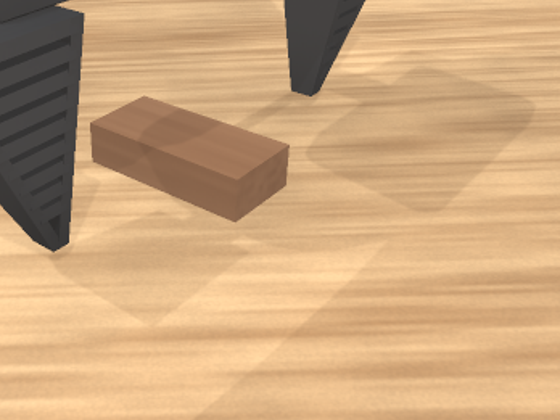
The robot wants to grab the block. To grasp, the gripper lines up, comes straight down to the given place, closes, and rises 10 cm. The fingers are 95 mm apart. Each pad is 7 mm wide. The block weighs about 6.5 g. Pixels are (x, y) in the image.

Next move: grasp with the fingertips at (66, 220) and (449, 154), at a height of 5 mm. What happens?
A finger catches its edge, and pushes it aside.
